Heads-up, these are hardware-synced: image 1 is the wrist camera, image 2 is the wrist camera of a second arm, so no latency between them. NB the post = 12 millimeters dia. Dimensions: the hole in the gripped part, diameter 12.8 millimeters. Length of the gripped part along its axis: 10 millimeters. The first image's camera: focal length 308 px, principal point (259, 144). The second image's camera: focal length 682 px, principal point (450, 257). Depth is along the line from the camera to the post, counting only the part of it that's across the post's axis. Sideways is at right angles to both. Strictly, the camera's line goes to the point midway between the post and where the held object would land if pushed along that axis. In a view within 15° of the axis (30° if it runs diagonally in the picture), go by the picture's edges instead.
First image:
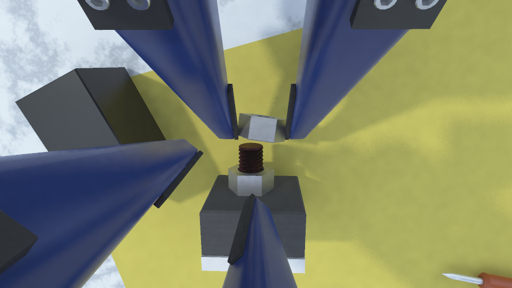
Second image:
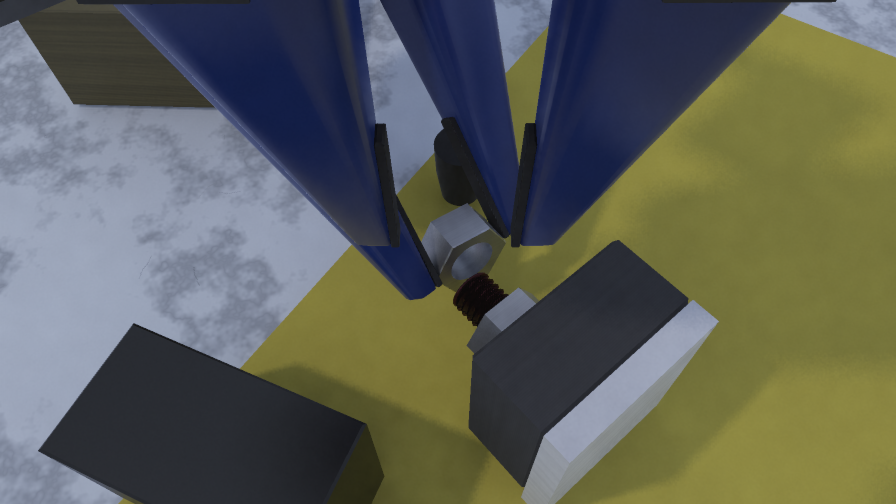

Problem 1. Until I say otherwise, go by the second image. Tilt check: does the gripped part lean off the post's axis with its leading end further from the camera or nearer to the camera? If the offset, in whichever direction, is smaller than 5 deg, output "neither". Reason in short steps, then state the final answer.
Leading end at (472, 261)
10 mm back along its center line: (451, 236)
If it were straight, that would be at (446, 237)
The difference has a component of 2.4 px further from the camera
At about 1.59 px/mm, that's 2.4 / 1.59 = 1.5 mm
Its rear end leans asin(1.5 / 10) = 9° that way, so its leading end points nearer to the camera
Final answer: nearer

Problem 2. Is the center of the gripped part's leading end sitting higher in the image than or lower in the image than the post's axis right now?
higher
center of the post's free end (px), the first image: (250, 145)
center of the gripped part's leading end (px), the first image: (260, 138)
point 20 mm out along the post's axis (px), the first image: (250, 103)
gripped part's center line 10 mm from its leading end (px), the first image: (263, 116)
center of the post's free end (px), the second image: (468, 288)
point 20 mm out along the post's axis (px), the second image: (419, 239)
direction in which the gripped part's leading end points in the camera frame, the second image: [0.54, 0.65, -0.53]
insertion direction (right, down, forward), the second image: [0.65, 0.64, -0.40]
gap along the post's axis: 4.2 mm
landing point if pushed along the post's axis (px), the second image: (483, 272)
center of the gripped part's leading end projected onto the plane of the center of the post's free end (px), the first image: (260, 147)

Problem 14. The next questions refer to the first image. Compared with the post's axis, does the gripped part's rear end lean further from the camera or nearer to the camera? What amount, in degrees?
further, 6 deg

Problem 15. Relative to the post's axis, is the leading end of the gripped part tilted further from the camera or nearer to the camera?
nearer

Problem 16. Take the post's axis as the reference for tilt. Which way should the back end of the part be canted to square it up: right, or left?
It should be canted left.

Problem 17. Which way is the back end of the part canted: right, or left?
It's canted right.
